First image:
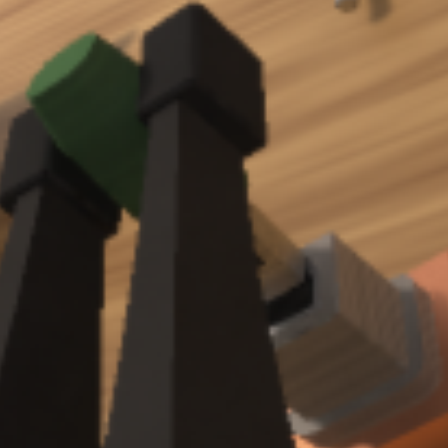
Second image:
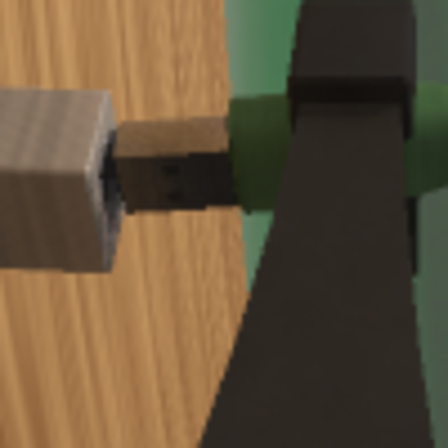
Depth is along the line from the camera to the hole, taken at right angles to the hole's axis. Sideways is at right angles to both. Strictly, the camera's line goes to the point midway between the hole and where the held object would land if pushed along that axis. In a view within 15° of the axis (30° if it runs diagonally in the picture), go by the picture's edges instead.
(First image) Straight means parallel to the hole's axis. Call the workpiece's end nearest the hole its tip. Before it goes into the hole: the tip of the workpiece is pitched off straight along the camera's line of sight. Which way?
Toward the lens
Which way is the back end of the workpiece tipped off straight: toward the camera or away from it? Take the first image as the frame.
The back end is tipped away from the camera.
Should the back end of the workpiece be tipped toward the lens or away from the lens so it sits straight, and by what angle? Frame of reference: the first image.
Toward the lens, 5°
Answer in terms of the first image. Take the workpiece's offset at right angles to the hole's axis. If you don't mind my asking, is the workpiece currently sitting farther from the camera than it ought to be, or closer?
farther
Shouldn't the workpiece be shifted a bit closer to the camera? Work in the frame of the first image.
Yes
